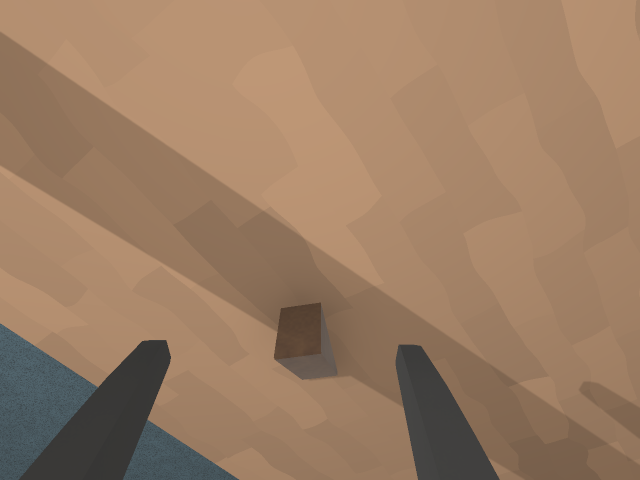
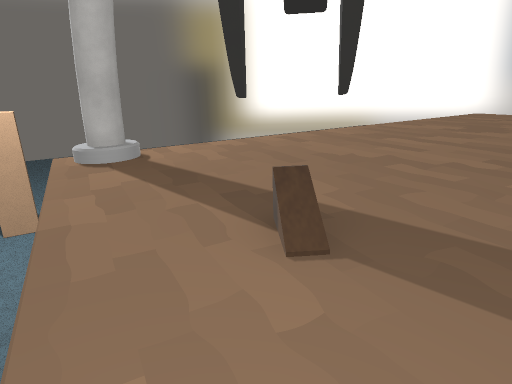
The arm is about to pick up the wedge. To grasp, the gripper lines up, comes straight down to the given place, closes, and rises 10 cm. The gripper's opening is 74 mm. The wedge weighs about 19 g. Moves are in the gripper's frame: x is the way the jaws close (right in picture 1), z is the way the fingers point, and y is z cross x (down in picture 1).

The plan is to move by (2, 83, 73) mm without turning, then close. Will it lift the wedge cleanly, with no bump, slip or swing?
Yes.

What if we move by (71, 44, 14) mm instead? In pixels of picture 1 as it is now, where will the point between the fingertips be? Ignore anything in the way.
(456, 401)

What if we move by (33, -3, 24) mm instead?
(374, 298)
